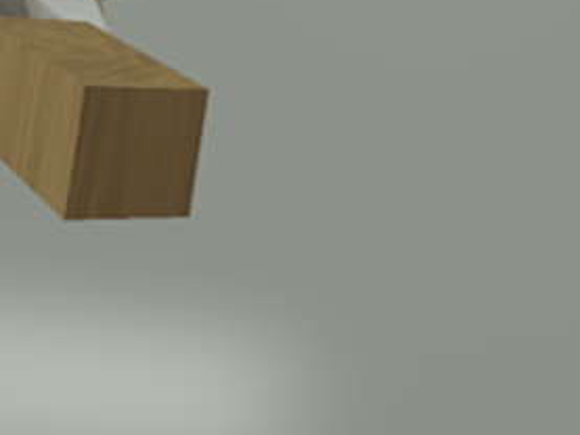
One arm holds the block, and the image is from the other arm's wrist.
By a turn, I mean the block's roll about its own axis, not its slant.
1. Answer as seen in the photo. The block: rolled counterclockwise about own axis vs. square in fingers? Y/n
No
